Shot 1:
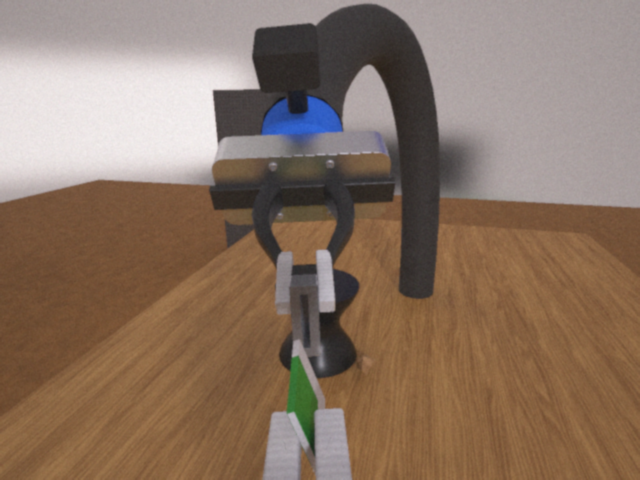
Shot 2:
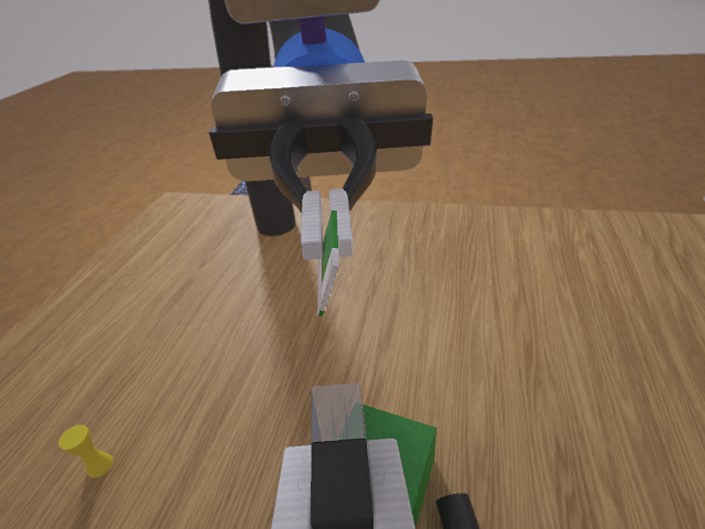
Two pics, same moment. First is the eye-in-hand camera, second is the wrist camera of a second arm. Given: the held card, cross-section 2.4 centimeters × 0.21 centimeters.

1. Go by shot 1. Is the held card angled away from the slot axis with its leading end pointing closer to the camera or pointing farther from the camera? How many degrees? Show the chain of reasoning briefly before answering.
If it were straight, the held card would be seen about 33° from end-on
It's seen about 36° from end-on
Its rear end leans 36 - 33 = 3° farther from the camera, so its leading end points closer to the camera
So: Closer, 3 degrees
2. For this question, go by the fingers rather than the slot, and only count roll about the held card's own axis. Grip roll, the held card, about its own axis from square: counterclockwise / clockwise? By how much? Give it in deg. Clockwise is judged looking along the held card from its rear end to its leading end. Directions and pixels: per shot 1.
Counterclockwise, 17 degrees
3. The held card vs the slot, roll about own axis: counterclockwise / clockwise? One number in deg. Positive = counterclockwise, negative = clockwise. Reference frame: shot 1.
17
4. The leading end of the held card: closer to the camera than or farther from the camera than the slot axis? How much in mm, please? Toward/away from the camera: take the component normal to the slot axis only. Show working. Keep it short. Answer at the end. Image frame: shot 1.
Shot 1: leading end at [309, 370], slot at [305, 322]
Shot 2: leading end at [327, 292], slot at [340, 417]
Let g be the gap along the axis, d the offset away from shot 1's camera, and s the offset to the right in shot 1
s ≈ 1.9 mm
In shot 1 it looks 15.3 mm out along the axis: 0.44 g + 0.9 d - 0.01 s = 15.3
In shot 2 it looks 39.6 mm out along the axis: 0.89 g - 0.45 d - 0.05 s = 39.6
Solving: g = 42.7 mm, d = -3.8 mm
So: Closer, 3.8 mm
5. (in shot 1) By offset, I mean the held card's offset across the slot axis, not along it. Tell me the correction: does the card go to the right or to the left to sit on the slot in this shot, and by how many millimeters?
To the left, 1.9 millimeters
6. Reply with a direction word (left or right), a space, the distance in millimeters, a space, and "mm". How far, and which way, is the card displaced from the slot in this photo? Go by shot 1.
right 1.9 mm
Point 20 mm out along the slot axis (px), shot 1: [304, 345]
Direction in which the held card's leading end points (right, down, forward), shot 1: [-0.02, -0.31, 0.95]
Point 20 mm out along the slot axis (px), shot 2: [337, 355]
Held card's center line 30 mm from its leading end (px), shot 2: [327, 238]
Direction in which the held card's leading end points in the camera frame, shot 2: [0.05, 0.66, -0.75]
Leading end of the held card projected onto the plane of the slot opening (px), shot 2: [331, 411]
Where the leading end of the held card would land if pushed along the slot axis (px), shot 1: [309, 314]
